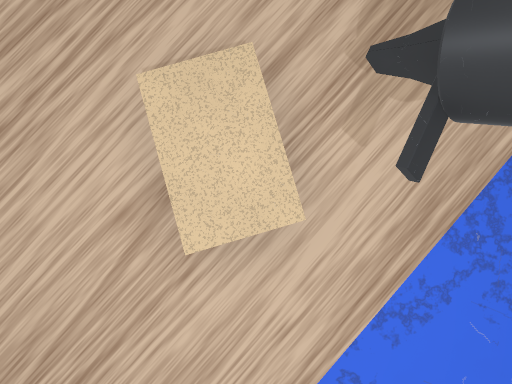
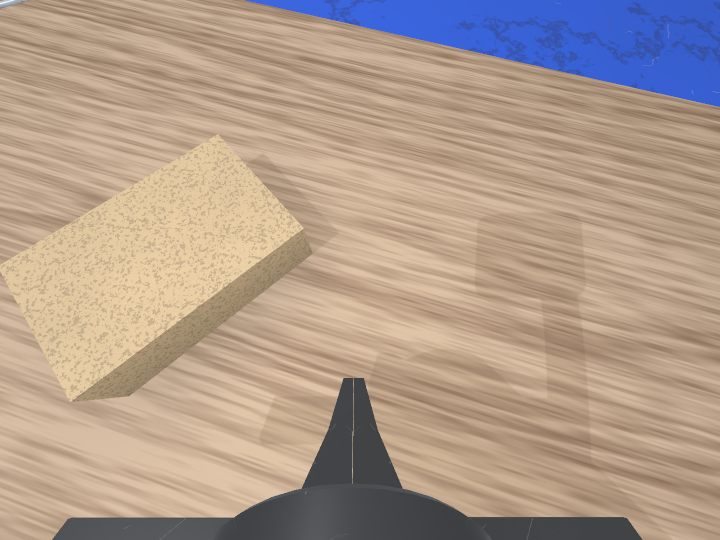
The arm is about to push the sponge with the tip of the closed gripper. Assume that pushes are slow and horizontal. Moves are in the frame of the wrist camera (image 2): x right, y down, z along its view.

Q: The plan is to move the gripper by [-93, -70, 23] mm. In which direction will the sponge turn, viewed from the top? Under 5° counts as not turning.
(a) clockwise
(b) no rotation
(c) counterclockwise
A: c

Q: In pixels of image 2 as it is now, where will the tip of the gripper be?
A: [151, 218]
